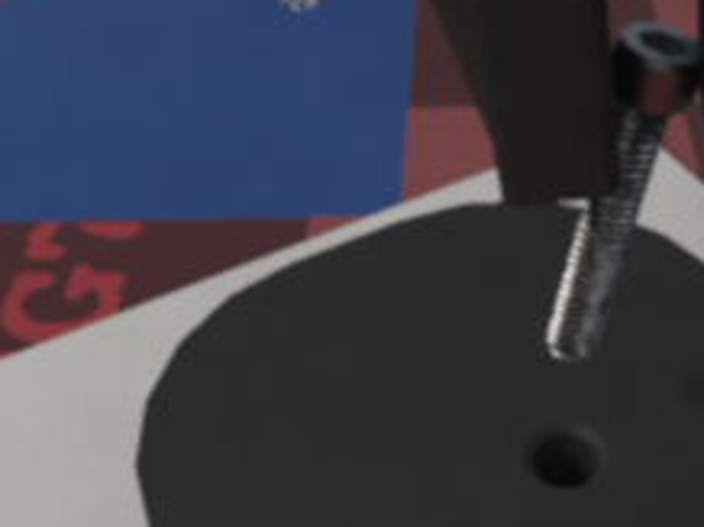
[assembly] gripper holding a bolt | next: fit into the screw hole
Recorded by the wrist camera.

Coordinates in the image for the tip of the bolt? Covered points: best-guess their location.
(569, 345)
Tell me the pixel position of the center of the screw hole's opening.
(566, 455)
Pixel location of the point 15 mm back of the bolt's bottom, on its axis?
(634, 136)
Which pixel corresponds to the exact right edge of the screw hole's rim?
(600, 457)
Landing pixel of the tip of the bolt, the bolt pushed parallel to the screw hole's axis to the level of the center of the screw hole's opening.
(565, 444)
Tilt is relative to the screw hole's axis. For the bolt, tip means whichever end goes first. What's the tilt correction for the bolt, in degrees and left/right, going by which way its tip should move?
11° right
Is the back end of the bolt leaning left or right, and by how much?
Right, 11°
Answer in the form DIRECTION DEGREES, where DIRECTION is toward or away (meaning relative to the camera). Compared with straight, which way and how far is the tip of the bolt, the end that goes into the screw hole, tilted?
toward 5
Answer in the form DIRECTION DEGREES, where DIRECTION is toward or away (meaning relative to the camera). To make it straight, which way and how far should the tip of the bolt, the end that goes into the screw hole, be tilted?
away 5
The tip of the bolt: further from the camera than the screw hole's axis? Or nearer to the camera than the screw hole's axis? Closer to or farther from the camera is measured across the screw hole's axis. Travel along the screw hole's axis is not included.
further
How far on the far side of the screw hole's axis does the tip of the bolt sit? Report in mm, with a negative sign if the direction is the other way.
0.9
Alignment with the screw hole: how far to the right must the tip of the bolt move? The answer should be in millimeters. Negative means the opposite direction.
0.1
